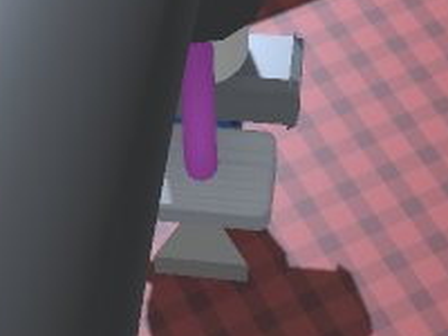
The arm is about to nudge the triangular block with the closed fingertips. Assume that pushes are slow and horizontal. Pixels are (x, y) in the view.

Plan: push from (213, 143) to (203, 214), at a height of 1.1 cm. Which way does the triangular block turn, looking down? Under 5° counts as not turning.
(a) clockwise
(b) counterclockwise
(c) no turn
c
